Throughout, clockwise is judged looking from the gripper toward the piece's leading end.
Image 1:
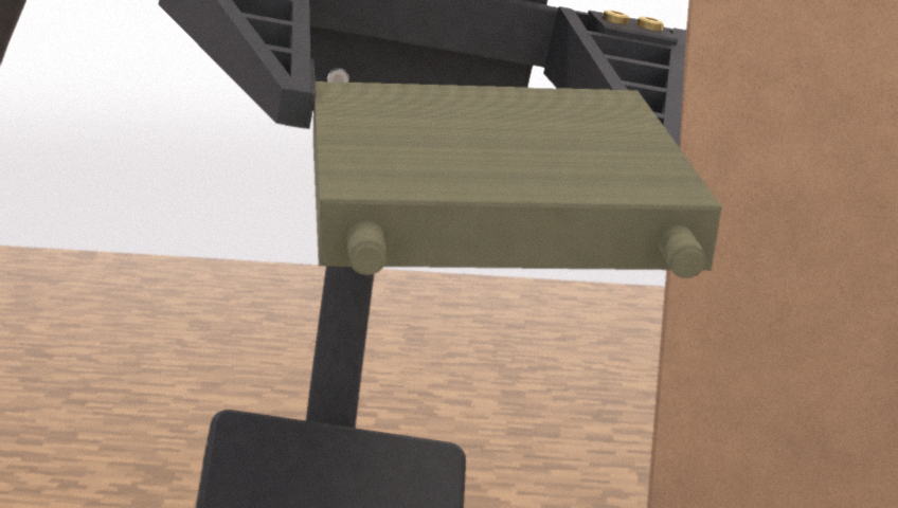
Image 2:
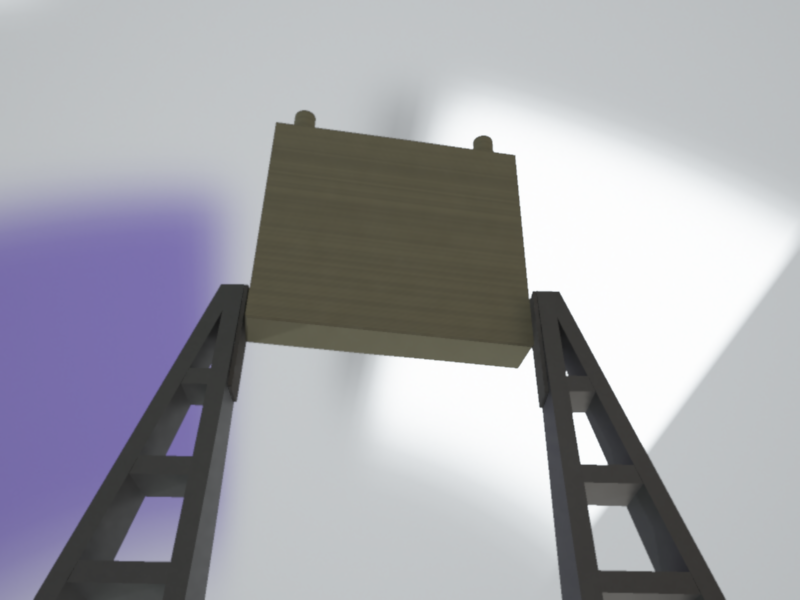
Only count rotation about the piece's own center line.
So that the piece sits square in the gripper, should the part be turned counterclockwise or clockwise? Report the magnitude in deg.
Counterclockwise, 8.4°
